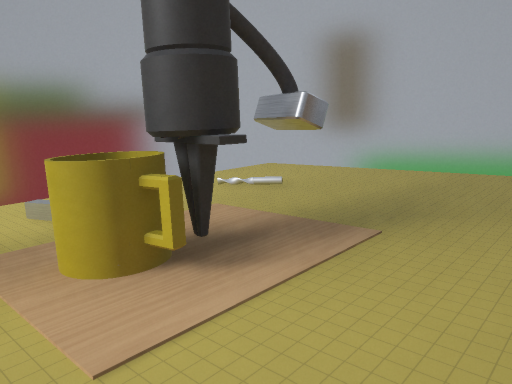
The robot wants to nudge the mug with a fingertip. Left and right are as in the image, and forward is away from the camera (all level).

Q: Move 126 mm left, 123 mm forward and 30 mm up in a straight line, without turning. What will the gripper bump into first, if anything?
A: Nothing
